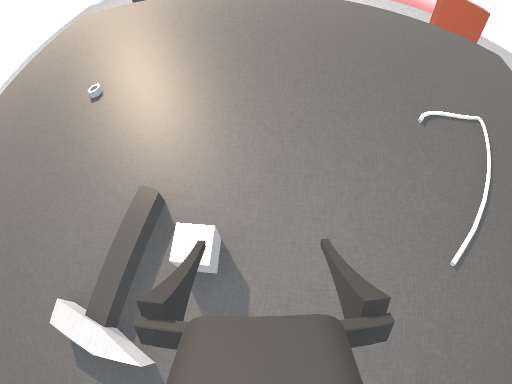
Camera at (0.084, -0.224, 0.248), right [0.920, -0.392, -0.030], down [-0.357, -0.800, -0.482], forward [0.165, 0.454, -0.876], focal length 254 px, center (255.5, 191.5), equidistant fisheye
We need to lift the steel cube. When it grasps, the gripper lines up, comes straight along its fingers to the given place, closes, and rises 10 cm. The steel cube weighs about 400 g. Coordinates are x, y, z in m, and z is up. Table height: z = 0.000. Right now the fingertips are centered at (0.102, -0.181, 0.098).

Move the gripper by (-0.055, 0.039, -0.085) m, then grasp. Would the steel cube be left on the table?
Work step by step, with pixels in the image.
Open fingertips: (161, 253) and (232, 255)
Their height above the table: 0.013 m
Way in: clear.
The fingers overlap it by 0.024 m from their tips.
Width at the pads: 0.038 m
Once gripped, the pads press on it head-on.
Weight: about 400 g
Center of mass: (197, 249)
The pads can hold that.
Answer: No.
